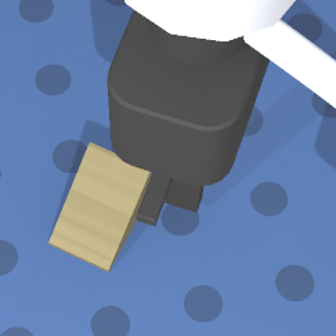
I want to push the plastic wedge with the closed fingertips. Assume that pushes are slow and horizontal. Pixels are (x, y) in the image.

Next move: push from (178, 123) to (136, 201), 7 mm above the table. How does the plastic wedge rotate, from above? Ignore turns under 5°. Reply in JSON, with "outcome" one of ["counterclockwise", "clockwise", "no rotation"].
{"outcome": "clockwise"}
